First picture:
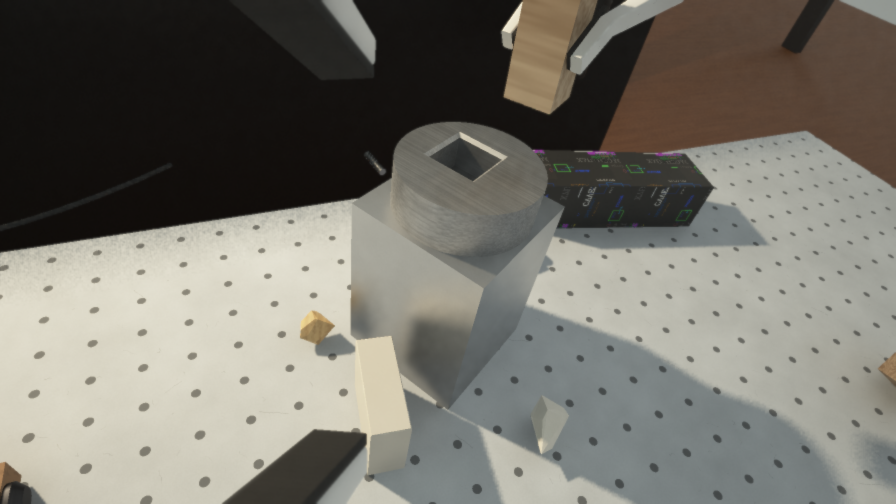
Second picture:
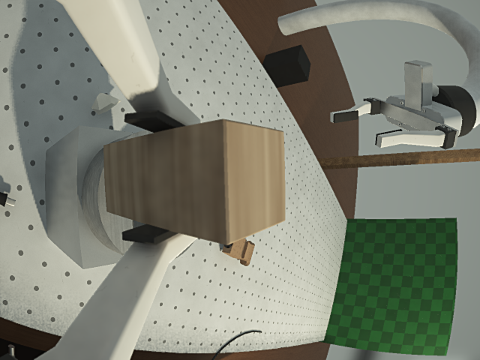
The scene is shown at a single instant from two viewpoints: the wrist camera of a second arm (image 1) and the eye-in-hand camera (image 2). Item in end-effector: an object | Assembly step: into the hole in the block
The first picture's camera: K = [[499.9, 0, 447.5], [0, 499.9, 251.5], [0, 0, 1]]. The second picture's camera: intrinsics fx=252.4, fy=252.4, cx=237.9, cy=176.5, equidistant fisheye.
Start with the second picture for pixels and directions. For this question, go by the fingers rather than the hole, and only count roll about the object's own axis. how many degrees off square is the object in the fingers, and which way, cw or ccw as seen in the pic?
4° ccw
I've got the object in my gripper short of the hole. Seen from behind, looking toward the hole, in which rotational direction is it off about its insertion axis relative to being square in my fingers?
Counter-clockwise
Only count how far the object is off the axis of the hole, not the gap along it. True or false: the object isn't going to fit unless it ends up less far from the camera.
False
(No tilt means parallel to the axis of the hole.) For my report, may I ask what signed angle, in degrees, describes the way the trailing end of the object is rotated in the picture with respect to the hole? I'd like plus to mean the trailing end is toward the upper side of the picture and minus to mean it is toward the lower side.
-3°
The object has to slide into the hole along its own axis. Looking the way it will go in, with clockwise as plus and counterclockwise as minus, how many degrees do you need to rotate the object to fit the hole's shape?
+4°
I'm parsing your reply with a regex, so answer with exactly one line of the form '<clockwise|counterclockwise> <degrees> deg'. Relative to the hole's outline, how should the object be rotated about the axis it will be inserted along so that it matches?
clockwise 4 deg
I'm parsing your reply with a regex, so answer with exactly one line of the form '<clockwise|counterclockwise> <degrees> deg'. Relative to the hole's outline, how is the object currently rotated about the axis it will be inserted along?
counterclockwise 4 deg
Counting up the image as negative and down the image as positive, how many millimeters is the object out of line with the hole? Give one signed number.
-15.1 mm
